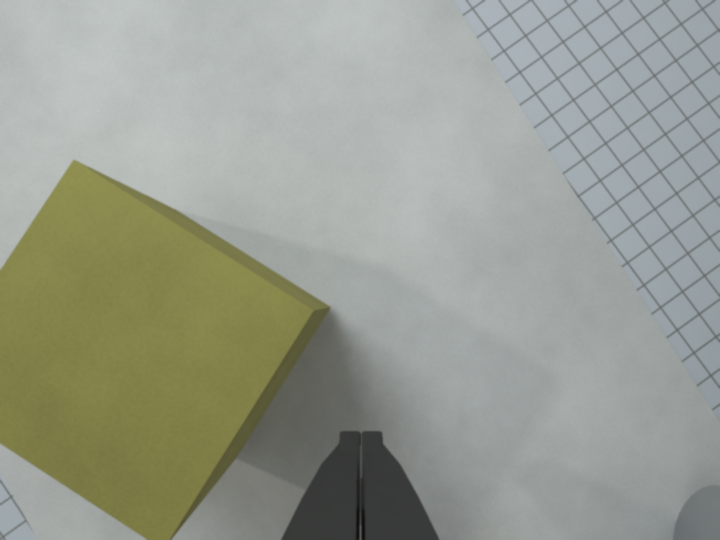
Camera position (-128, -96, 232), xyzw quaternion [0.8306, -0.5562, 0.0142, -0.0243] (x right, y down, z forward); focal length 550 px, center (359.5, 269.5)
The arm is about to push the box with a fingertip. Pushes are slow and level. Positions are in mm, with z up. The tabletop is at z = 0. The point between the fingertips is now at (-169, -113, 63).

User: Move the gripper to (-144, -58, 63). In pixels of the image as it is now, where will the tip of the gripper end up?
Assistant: (225, 299)

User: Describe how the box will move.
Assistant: It slides, and turns counterclockwise by about 25° (seen from above).

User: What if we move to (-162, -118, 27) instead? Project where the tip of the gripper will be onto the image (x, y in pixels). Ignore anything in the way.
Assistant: (380, 407)

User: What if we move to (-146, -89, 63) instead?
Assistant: (317, 345)
